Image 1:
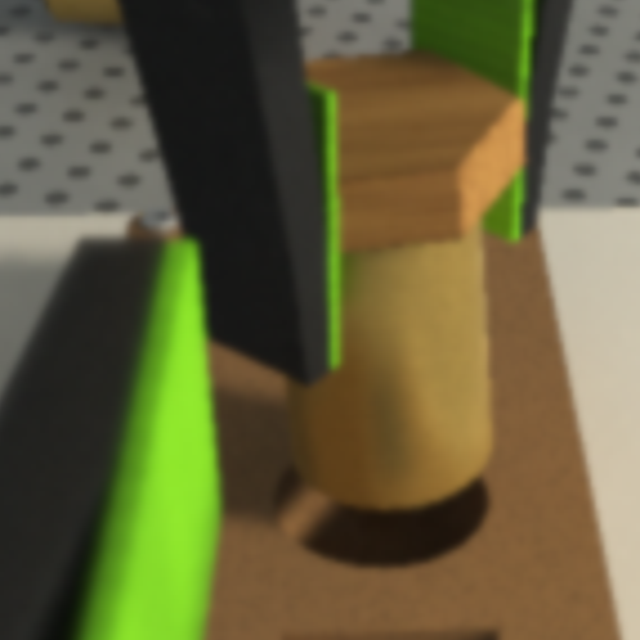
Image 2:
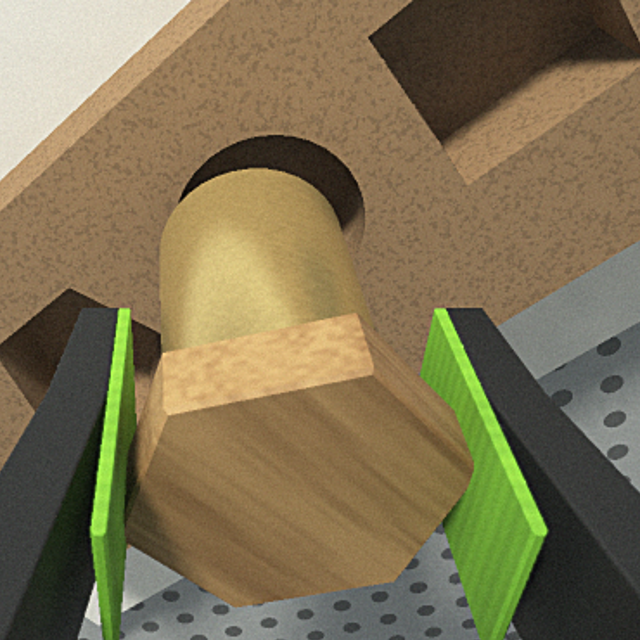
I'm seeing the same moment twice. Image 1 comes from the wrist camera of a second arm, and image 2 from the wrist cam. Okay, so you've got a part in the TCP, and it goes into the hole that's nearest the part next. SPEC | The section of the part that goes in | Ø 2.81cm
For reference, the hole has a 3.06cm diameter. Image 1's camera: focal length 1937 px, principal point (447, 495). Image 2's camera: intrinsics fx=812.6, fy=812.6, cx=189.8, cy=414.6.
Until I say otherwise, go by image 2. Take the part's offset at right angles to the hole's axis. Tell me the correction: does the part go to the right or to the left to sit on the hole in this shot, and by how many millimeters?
To the right, 3.5 millimeters
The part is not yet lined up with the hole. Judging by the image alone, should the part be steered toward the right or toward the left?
Toward the right
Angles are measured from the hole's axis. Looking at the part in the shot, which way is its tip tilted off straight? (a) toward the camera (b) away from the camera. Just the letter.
a
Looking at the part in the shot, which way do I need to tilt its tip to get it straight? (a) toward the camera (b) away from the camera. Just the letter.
b
